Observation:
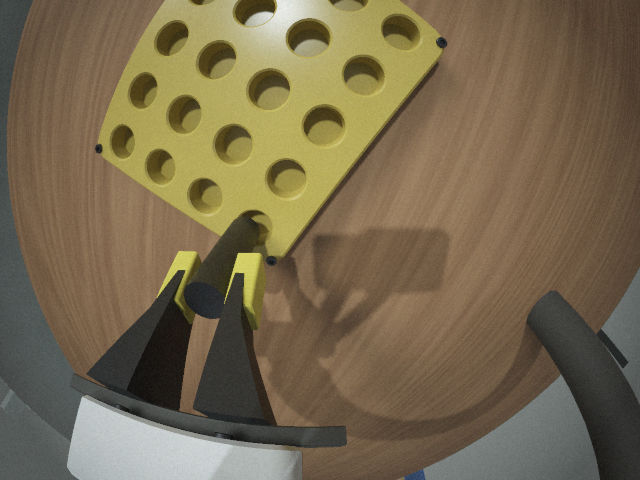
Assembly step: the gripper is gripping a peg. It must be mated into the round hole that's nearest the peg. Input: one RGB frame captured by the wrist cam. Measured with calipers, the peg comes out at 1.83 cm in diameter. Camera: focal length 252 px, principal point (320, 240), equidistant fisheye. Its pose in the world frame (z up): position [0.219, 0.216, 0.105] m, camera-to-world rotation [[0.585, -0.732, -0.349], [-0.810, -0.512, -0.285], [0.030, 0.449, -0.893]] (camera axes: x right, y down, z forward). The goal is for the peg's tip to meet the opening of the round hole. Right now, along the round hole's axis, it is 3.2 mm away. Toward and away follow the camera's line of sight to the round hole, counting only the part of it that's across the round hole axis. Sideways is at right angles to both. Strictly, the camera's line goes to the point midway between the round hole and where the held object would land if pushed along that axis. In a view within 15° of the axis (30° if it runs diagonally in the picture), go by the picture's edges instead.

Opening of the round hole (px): (254, 228)
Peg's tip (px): (244, 230)
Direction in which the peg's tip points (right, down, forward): [-0.01, -0.45, 0.89]
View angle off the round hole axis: 27°
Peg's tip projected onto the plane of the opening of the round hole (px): (246, 228)
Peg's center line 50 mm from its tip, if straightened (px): (218, 281)

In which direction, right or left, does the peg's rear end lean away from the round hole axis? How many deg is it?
Left, 1°

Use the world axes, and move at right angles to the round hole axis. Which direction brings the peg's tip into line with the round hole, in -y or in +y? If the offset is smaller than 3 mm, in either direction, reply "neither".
-y

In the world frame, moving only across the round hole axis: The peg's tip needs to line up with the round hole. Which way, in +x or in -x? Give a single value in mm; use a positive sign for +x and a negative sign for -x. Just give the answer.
3

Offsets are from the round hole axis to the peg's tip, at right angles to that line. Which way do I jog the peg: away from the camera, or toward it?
toward

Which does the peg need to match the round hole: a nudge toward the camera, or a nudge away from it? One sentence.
It needs a nudge toward the camera.

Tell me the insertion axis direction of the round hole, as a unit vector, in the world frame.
[0.00, 0.00, -1.00]

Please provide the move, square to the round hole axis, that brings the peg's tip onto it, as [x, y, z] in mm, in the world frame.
[3.0, -4.1, 0.0]
